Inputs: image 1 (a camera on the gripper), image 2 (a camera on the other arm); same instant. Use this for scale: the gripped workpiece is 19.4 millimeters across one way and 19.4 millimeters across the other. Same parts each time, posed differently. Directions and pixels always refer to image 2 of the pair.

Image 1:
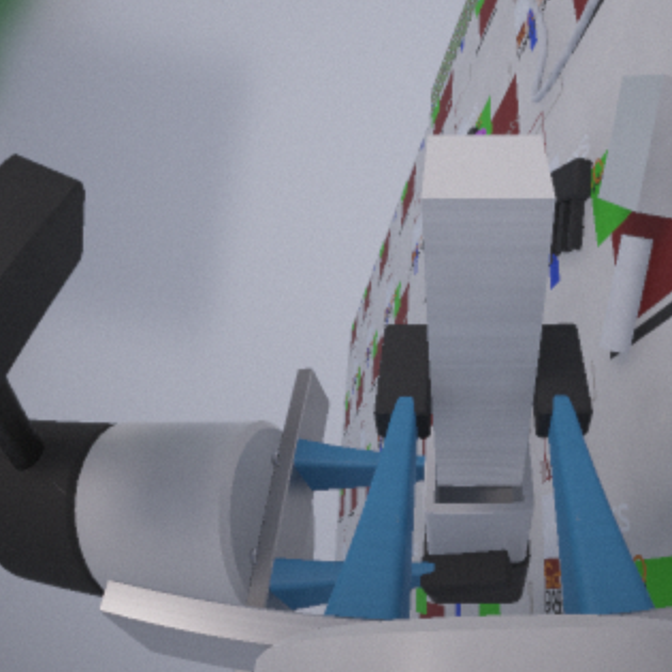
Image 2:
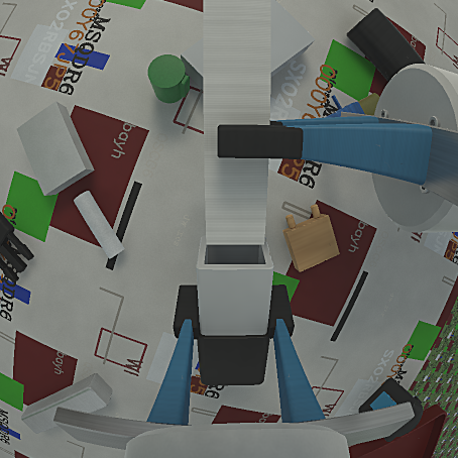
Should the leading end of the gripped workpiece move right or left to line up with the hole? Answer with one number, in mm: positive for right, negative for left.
0

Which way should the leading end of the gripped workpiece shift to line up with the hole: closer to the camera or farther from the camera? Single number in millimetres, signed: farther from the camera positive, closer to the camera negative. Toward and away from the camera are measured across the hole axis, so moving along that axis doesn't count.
0

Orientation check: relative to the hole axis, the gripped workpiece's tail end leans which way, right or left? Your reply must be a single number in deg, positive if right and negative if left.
0.0

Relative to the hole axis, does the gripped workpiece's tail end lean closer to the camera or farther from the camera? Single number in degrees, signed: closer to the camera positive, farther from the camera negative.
0.0
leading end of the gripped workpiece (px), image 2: (234, 232)
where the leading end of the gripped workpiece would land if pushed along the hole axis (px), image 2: (234, 249)

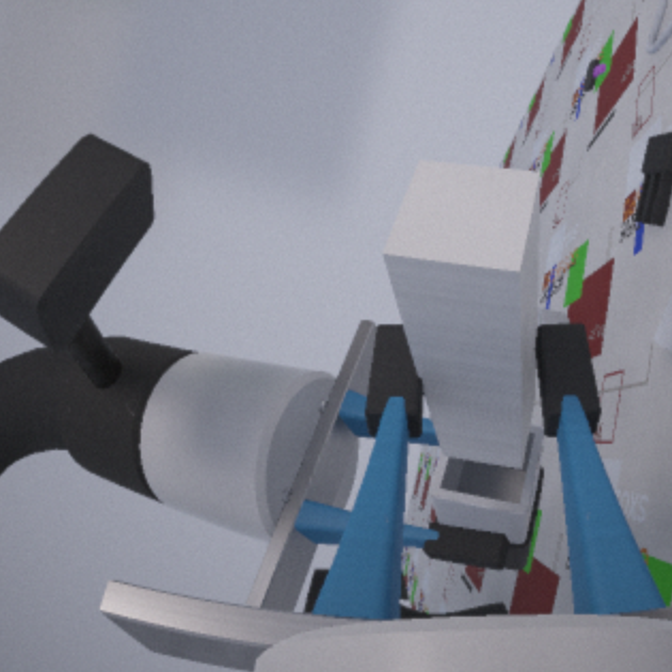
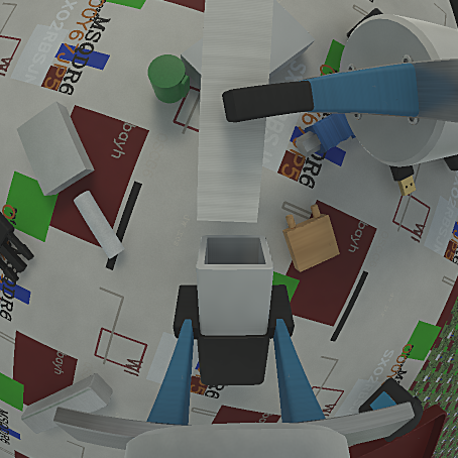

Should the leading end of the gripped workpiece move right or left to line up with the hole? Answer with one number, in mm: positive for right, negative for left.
3

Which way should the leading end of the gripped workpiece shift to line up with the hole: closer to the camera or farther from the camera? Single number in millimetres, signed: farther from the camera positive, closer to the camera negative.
0

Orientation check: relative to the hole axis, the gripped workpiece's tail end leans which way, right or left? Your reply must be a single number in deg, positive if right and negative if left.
2.9

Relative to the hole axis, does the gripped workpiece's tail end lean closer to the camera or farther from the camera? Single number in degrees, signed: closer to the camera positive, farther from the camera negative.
0.8
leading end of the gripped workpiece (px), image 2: (226, 210)
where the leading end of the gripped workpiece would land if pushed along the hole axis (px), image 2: (226, 249)
